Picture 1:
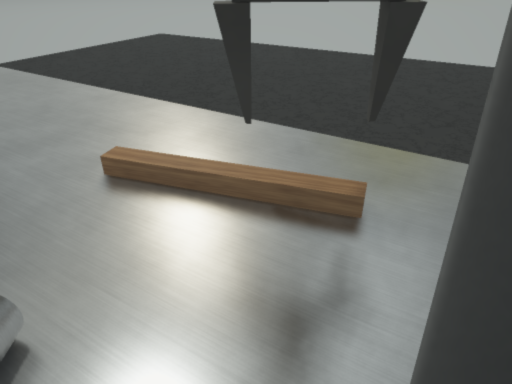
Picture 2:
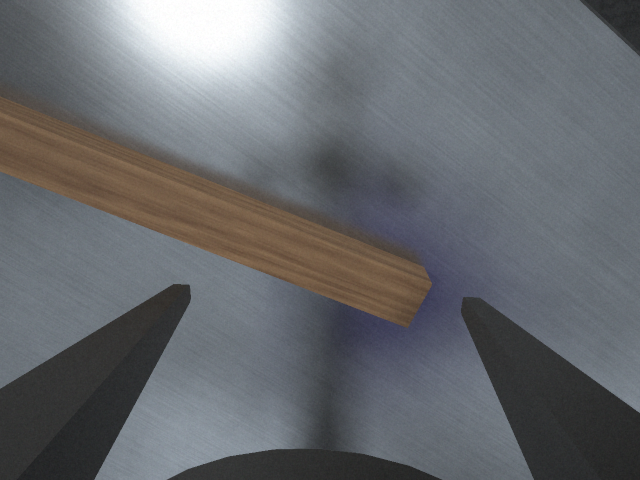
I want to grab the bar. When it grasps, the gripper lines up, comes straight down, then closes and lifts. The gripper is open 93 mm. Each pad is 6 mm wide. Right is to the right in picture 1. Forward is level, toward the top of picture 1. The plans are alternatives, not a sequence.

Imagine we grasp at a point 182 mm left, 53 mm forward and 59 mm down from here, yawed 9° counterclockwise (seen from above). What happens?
It slips out as the fingers close.

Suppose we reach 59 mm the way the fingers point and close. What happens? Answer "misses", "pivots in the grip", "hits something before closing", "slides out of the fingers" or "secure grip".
hits something before closing

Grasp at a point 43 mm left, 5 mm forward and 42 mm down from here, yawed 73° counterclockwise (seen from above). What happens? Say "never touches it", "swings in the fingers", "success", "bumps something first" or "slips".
never touches it

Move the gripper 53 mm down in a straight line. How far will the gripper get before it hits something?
About 49 mm

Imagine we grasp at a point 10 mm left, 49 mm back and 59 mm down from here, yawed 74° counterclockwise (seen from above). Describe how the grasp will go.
A finger hits the bar on the way in.

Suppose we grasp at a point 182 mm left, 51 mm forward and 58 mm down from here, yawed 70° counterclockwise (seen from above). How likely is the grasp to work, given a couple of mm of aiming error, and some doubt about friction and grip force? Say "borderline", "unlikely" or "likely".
likely

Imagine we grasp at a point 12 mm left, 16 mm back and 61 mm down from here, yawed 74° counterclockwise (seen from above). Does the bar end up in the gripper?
Yes

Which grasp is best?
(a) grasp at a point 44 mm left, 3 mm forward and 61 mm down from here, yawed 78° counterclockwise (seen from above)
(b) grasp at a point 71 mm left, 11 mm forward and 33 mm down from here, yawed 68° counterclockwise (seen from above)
(a)

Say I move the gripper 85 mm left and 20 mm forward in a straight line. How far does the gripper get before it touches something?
All the way

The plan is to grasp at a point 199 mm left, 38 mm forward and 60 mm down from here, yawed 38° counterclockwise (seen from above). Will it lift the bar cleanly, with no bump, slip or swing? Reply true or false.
false
